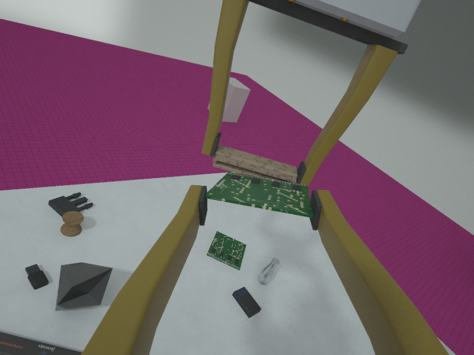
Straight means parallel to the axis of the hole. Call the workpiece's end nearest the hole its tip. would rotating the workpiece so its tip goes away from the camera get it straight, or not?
no

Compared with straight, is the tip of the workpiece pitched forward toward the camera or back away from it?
The tip is pitched back away from the camera.

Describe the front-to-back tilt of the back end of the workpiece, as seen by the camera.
Leaning toward the camera

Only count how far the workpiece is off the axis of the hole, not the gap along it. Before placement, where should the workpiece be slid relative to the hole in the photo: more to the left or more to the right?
It should be slid more to the left.

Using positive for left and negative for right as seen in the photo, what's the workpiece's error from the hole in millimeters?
-9.7 mm

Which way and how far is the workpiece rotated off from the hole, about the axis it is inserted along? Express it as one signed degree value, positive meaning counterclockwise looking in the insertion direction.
+9°

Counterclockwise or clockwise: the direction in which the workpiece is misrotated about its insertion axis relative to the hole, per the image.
counterclockwise

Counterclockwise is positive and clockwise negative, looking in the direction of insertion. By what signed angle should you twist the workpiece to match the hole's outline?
-9°

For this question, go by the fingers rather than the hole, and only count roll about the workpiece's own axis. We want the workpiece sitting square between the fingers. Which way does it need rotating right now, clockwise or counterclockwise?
It needs rotating counterclockwise, by 6°.

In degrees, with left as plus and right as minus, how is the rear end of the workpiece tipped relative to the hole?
+5°

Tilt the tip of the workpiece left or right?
Left

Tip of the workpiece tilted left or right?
Right
